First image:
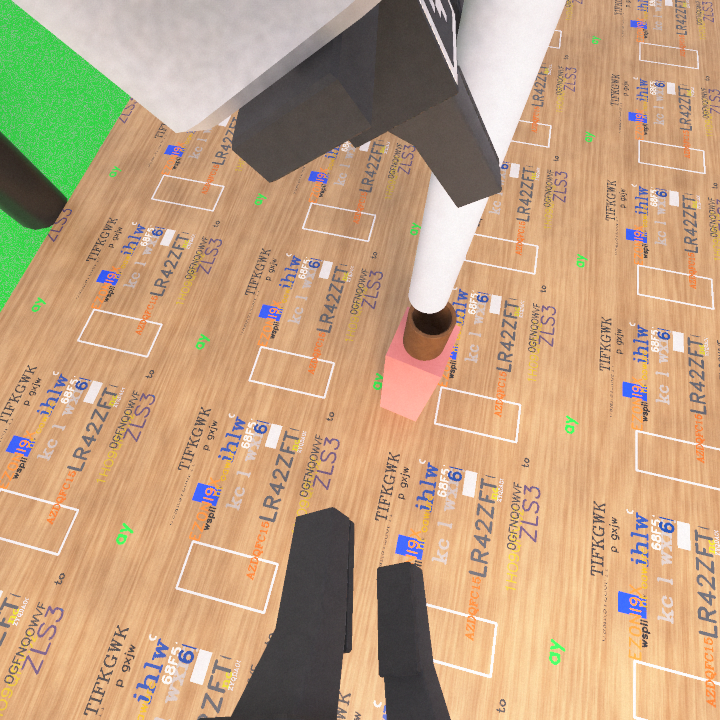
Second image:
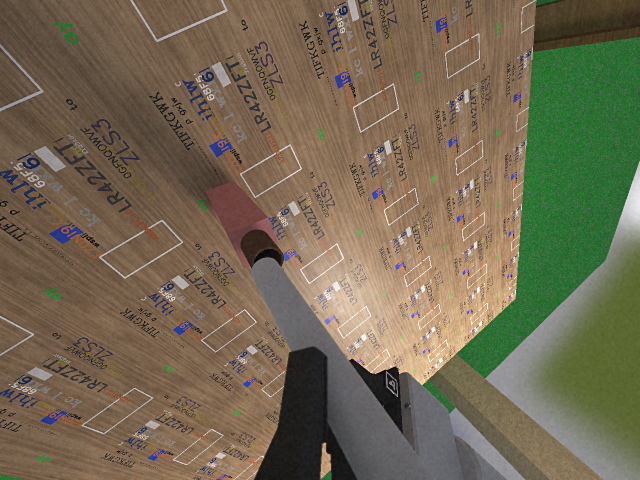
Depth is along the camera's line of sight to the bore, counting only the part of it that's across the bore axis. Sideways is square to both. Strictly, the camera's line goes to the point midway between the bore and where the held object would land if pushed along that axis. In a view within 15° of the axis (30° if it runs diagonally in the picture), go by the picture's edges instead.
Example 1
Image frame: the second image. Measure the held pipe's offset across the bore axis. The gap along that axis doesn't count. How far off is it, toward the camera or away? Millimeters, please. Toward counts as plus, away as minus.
+3 mm
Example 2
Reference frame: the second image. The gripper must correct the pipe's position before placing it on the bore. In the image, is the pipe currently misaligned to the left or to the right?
To the left
